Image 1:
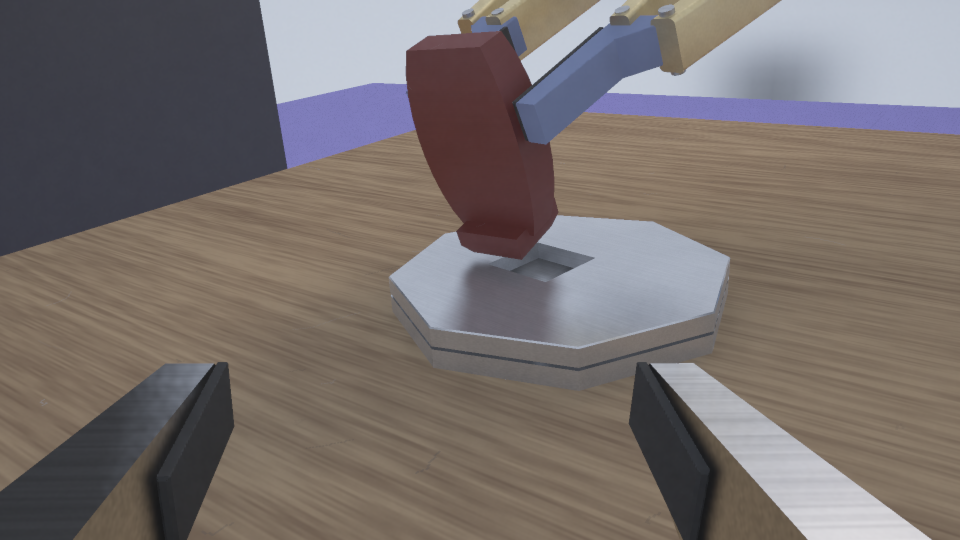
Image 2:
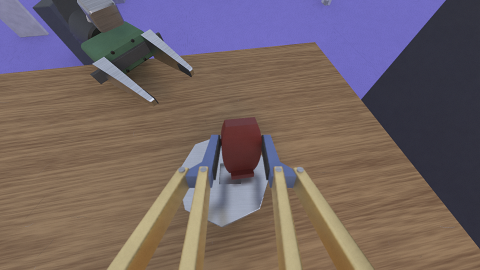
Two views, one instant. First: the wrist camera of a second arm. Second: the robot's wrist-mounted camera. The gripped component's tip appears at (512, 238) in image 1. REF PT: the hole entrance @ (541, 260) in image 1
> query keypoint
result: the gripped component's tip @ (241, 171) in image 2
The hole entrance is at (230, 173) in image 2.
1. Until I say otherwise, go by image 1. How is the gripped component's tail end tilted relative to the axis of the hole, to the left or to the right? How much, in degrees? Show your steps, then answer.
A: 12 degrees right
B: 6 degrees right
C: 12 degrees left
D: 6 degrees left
Lower end at (512, 238)
50 mm back along its center line: (470, 101)
If it were straight, that would be at (505, 85)
The difference has a component of 33.9 px to the left
At about 3.31 px/mm, that's 33.9 / 3.31 = 10.2 mm
Its tail end leans asin(10.2 / 50) = 12° that way, so its lower end points to the right
So: C
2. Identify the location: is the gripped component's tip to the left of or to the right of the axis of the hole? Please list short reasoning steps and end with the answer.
Lower end at (512, 238), hole at (541, 260)
Gap along the axis ≈ 5.1 mm
Pushed straight in, it lands at (513, 253)
Its miss has a component of 27.7 px to the left
Scale that way ≈ 3.03 px/mm
Offset = 27.7 / 3.03 = 9.1 mm
So: Left
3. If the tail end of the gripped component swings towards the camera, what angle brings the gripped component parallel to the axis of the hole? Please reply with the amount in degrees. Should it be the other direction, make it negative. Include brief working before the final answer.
If it were straight, the gripped component would be seen about 70° from end-on
It's seen about 58° from end-on
Its tail end leans 70 - 58 = 12° nearer to the camera, so its lower end points further from the camera
So: -12
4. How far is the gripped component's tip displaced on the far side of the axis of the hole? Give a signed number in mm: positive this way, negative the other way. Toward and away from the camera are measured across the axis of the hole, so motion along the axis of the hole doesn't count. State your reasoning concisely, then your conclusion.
Image 1: lower end at (512, 238), hole at (541, 260)
Image 2: lower end at (241, 171), hole at (230, 173)
Let g be the gap along the axis, d the offset away from image 1's camera, and s the offset to the right in image 1
s ≈ -9.1 mm
In image 1 it looks 7.7 mm out along the axis: 0.93 g + 0.37 d + 0.01 s = 7.7
In image 2 it looks -0.1 mm out along the axis: 0.34 g - 0.79 d - 0.51 s = -0.1
Solving: g = 5.1 mm, d = 8.2 mm
So: 8.2
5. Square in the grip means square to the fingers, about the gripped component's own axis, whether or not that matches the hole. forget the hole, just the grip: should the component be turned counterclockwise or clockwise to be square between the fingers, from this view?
clockwise
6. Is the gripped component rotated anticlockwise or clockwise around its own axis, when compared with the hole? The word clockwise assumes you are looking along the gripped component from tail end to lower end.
Anticlockwise
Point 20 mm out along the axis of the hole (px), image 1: (539, 201)
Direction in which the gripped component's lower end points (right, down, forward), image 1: [0.27, 0.79, 0.55]
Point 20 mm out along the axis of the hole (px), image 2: (229, 166)
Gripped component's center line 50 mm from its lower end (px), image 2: (240, 137)
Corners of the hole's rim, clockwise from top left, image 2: (220, 163), (241, 162), (241, 183), (218, 184)
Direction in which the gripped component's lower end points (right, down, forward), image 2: [0.00, 0.77, 0.64]
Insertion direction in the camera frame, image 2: [0.00, 0.55, 0.84]
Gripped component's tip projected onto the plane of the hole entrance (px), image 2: (241, 172)
